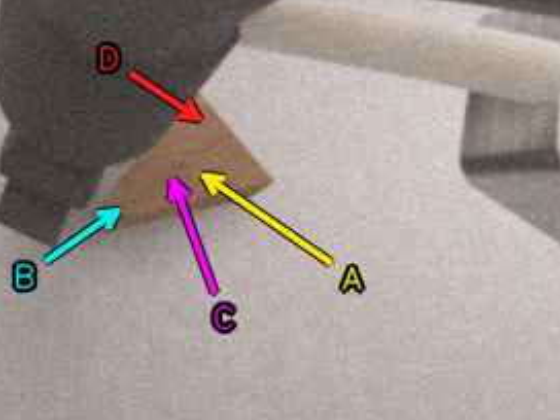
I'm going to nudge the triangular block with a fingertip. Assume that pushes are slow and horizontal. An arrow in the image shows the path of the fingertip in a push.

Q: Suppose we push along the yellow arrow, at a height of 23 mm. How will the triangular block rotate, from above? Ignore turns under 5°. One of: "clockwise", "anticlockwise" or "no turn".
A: anticlockwise
